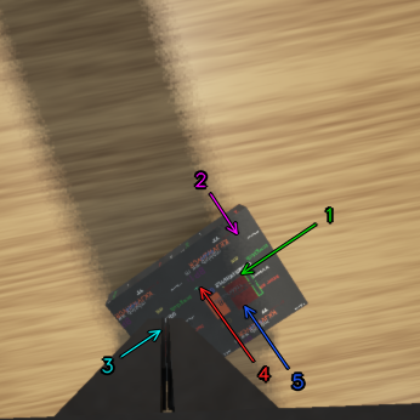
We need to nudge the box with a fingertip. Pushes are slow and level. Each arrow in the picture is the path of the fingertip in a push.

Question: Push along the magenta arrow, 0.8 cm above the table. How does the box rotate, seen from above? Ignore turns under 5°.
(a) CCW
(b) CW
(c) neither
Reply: b
